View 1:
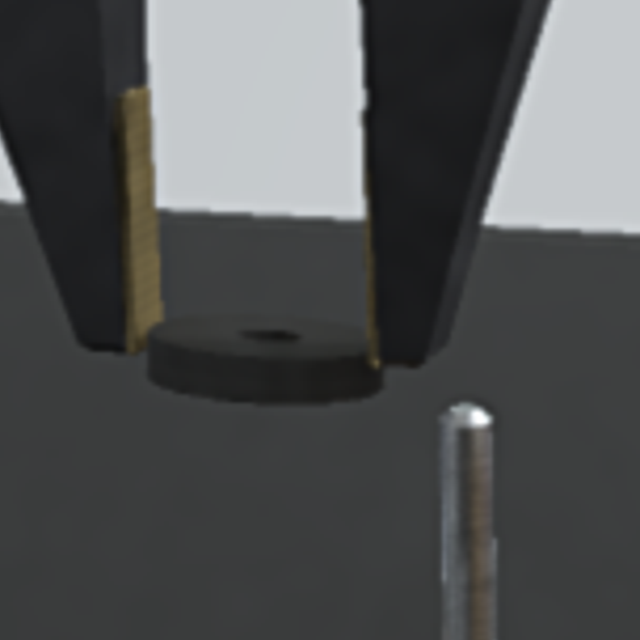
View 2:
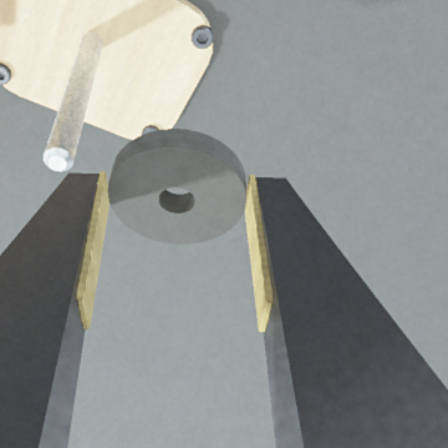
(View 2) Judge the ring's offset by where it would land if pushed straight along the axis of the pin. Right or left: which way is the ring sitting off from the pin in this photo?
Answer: right
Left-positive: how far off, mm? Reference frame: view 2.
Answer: -25.3 mm
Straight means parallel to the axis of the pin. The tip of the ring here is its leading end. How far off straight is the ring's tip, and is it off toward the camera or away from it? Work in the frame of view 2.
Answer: 5°, toward the camera
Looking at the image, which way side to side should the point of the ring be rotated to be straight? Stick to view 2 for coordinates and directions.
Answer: Left
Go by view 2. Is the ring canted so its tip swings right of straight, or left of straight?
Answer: Right
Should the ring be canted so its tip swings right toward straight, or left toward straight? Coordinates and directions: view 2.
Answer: Left
